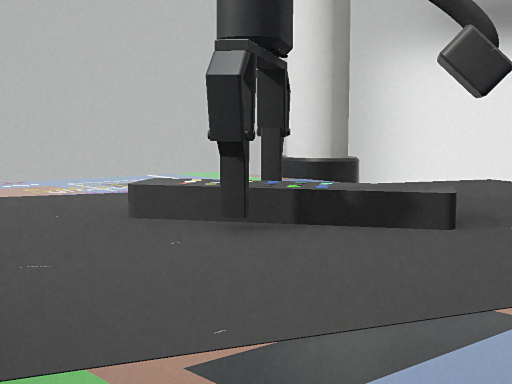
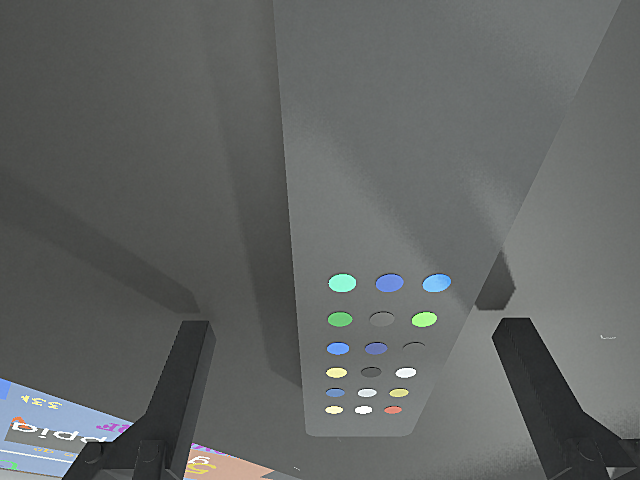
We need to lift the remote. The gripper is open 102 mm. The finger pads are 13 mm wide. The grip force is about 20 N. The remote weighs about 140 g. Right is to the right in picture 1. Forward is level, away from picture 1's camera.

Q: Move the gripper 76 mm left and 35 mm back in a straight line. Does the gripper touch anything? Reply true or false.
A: true
